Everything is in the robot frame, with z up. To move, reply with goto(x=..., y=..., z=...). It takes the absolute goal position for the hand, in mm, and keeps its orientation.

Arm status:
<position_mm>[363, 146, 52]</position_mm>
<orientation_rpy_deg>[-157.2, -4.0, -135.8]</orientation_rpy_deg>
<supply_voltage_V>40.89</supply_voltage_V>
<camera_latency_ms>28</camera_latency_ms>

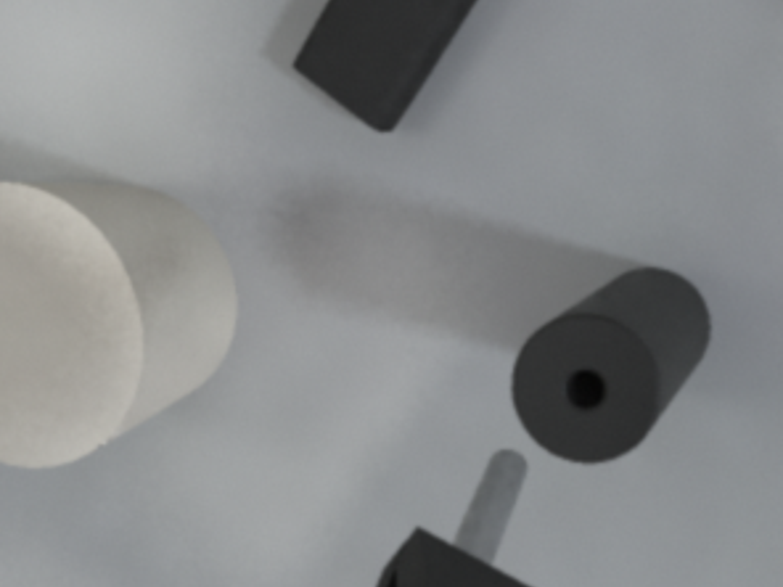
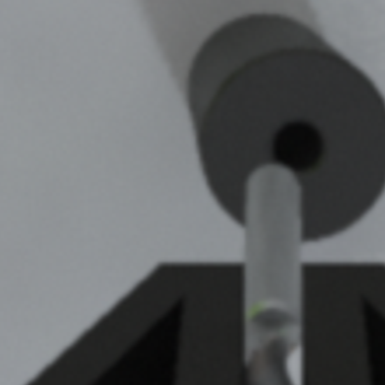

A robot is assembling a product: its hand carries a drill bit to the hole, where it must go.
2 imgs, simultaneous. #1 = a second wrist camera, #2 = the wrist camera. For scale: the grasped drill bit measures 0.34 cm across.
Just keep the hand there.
goto(x=363, y=146, z=52)
